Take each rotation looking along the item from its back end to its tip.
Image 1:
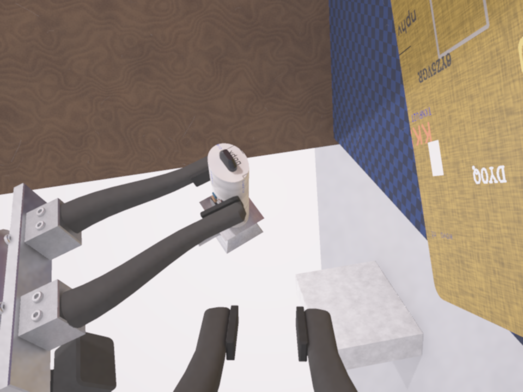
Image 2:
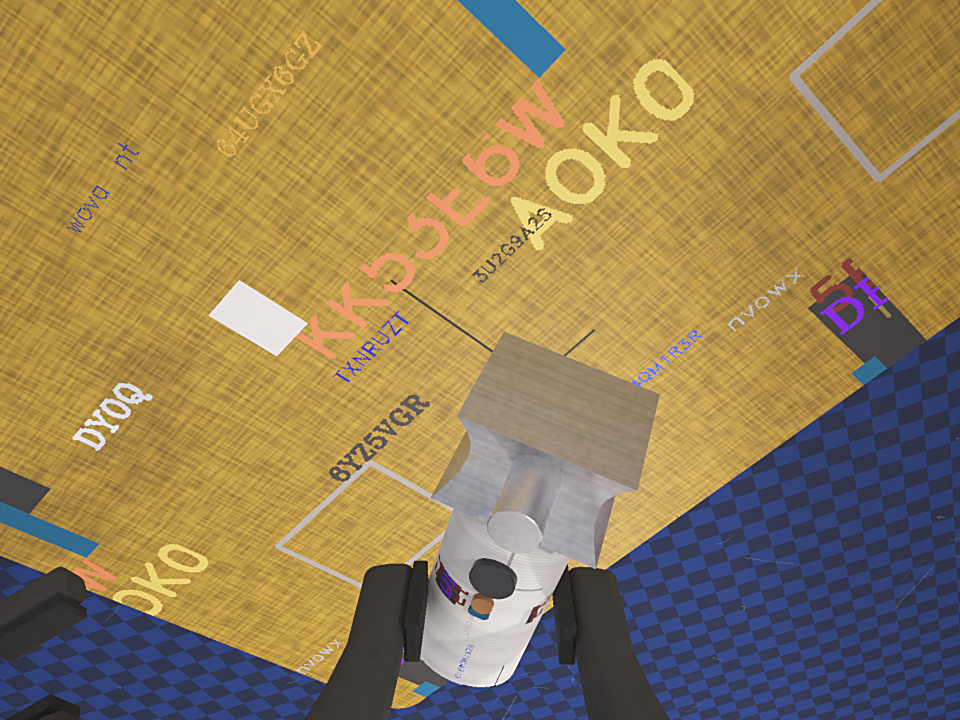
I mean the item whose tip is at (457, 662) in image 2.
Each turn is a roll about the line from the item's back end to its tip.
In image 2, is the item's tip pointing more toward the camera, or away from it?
Away

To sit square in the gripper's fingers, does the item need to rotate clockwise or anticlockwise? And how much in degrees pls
Anticlockwise, 16.7 degrees

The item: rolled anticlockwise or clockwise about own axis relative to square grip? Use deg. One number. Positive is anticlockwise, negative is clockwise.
-16.7
